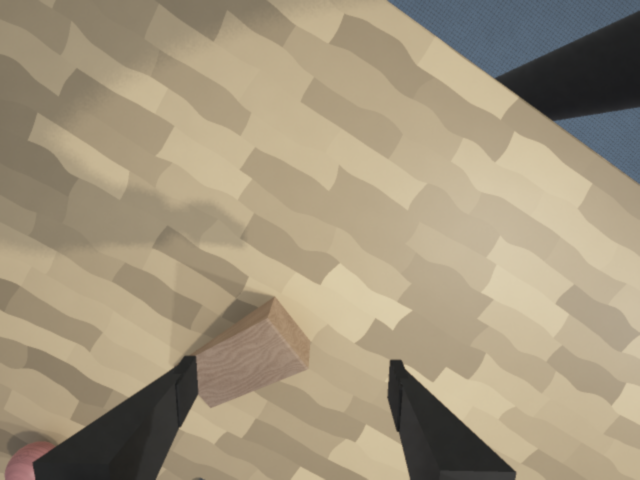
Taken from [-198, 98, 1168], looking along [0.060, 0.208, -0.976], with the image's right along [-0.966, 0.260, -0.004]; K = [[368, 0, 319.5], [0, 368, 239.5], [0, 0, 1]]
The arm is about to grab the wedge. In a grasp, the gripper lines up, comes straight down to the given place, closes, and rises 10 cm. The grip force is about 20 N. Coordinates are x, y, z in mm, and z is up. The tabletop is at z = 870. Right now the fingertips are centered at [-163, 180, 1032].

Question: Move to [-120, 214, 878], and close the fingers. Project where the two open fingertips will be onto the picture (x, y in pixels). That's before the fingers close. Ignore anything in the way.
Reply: [222, 316] and [315, 318]

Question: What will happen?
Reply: It slips out as the fingers close.
